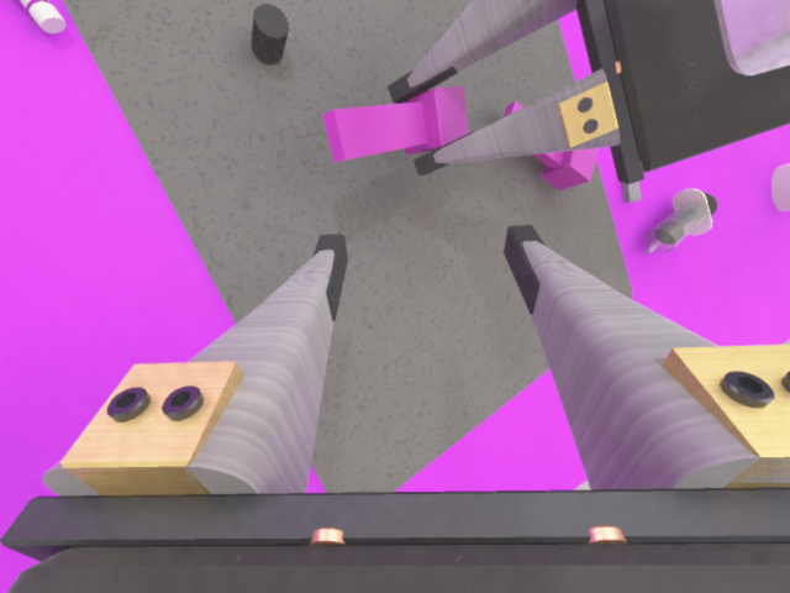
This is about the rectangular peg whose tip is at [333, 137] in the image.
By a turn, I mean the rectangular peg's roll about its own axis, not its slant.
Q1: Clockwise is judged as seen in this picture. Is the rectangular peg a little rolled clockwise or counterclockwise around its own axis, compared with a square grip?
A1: Clockwise
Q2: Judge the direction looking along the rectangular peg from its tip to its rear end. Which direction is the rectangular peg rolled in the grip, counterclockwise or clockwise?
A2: Clockwise
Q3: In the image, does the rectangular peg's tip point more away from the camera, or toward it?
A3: Toward
